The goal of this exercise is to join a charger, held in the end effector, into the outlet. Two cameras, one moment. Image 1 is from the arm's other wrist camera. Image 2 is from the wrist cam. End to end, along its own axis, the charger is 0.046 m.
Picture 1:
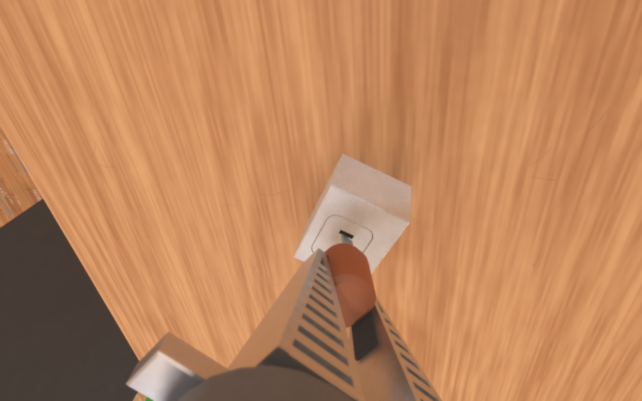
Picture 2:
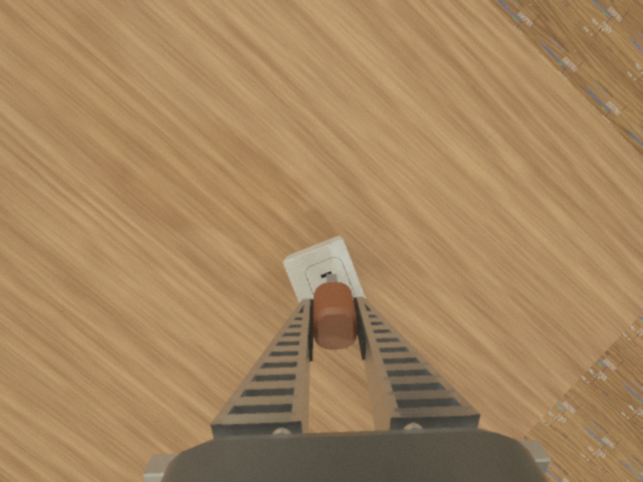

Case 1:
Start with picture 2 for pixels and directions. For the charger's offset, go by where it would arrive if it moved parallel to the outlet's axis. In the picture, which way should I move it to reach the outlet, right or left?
left
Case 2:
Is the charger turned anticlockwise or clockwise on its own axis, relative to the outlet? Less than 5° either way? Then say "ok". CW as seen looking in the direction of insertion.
clockwise
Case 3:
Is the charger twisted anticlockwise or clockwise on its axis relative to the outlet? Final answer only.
clockwise
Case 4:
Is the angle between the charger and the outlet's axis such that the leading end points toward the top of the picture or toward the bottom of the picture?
up
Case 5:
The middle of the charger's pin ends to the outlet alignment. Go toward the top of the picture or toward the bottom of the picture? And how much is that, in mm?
1 mm down
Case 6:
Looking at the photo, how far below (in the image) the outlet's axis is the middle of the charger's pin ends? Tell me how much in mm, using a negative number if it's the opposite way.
-1
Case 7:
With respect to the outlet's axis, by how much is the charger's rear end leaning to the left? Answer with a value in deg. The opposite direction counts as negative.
0
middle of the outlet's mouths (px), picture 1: (341, 242)
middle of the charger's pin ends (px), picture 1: (337, 246)
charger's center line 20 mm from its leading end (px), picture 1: (339, 268)
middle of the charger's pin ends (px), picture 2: (331, 283)
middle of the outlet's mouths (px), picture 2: (330, 284)
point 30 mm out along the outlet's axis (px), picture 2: (332, 296)
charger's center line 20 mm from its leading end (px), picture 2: (333, 301)
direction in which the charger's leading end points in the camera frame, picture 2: [-0.02, -0.37, 0.93]
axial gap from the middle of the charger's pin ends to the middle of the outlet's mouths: 3 mm
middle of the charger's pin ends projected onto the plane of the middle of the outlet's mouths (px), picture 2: (331, 282)
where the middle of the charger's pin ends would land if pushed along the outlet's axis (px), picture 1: (338, 242)
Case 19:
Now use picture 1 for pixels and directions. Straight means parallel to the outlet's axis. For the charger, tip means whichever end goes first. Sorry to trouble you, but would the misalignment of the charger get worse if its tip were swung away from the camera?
Yes
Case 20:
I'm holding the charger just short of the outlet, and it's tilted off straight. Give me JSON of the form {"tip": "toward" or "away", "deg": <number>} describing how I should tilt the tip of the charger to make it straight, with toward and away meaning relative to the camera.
{"tip": "toward", "deg": 14}
